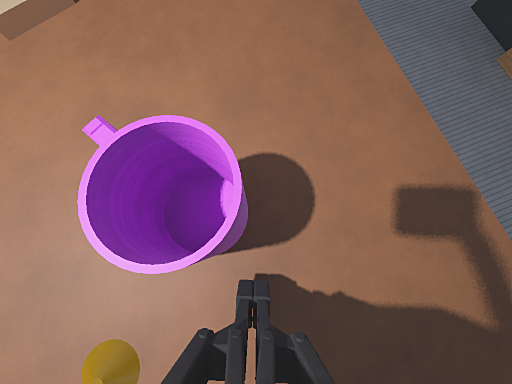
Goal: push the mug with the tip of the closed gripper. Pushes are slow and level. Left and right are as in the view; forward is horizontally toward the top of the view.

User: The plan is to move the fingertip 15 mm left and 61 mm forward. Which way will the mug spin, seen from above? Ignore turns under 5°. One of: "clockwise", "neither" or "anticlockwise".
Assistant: anticlockwise

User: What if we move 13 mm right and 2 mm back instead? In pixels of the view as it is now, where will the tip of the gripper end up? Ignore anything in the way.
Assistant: [271, 297]
